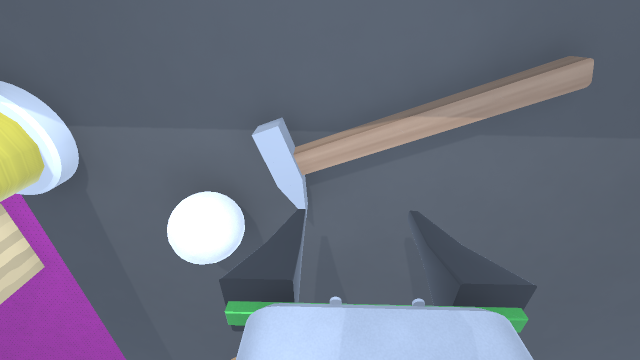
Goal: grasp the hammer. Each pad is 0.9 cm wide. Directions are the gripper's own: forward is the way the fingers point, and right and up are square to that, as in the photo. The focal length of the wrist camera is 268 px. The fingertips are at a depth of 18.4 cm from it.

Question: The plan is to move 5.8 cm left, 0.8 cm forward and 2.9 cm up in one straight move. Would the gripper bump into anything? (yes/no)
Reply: no

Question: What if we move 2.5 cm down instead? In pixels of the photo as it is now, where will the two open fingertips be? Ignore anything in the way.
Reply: [306, 241] and [402, 243]

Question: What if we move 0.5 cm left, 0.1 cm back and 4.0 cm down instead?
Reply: [301, 256] and [393, 258]

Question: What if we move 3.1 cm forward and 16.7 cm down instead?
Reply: [311, 319] and [375, 321]

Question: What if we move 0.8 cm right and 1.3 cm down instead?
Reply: [317, 228] and [416, 230]

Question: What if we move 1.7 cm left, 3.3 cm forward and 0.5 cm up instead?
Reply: [287, 182] and [376, 184]

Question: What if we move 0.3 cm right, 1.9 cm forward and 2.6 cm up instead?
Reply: [310, 166] and [410, 168]

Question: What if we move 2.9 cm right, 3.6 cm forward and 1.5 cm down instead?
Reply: [344, 202] and [429, 203]

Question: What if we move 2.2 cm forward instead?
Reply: [307, 196] and [400, 197]
